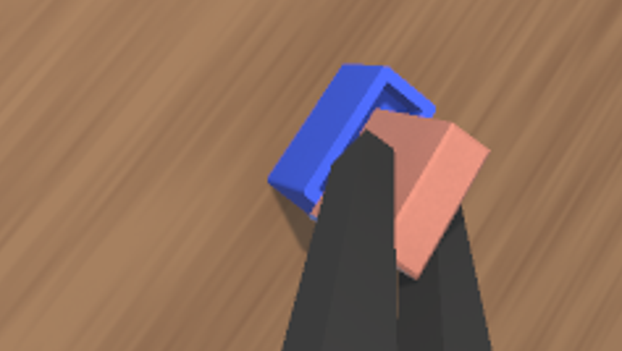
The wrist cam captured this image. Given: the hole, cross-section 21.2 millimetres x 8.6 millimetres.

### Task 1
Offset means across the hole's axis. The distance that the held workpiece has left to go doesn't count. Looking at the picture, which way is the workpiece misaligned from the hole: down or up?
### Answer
Down
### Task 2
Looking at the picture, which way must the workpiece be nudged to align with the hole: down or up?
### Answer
Up
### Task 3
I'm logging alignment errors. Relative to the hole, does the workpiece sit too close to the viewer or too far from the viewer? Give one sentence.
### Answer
It sits too close to the viewer.
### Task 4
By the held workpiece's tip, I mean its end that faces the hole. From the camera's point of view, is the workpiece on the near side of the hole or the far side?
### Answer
The near side.
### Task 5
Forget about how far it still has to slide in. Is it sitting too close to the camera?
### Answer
Yes
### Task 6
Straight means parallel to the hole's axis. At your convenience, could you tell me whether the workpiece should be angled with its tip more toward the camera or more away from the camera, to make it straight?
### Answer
Toward
